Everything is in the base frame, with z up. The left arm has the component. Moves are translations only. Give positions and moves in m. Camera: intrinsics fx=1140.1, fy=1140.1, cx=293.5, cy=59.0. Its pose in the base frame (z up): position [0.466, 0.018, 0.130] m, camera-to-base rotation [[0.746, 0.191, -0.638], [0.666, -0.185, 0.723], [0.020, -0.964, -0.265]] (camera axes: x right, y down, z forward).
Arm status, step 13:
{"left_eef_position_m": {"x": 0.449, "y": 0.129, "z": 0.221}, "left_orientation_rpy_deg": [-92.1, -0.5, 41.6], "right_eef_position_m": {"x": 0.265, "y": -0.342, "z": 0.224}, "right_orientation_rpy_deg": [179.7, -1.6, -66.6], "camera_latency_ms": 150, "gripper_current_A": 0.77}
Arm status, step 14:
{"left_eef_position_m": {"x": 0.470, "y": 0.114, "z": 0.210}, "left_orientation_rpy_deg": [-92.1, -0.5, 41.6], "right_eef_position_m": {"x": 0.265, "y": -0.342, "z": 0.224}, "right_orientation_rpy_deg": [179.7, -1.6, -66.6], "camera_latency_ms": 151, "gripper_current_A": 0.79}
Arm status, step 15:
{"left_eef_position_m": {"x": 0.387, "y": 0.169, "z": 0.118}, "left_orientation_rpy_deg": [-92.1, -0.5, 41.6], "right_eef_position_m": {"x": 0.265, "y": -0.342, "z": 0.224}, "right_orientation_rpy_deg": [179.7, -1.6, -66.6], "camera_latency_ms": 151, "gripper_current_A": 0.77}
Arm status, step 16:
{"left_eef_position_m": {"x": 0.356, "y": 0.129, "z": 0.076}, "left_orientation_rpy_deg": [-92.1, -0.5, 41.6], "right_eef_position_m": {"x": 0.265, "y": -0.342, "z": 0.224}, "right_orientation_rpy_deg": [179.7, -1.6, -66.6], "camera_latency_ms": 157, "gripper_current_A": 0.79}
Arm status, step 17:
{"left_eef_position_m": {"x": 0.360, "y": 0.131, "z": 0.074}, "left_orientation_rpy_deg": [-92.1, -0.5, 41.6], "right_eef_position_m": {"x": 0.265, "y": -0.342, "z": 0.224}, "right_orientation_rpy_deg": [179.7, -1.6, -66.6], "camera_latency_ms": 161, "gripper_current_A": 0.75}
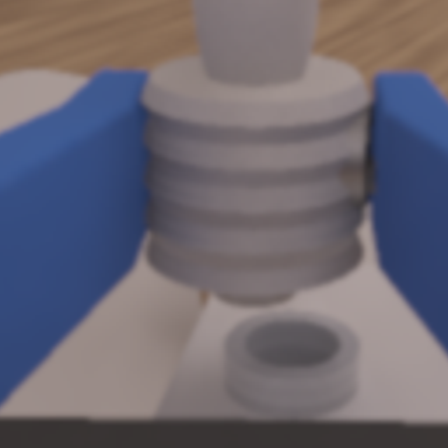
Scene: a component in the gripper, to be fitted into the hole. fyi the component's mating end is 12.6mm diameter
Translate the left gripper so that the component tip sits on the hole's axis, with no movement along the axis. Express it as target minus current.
{"x": 0.001, "y": 0.007, "z": 0.000}
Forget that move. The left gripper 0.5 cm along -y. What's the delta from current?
{"x": 0.000, "y": -0.005, "z": 0.000}
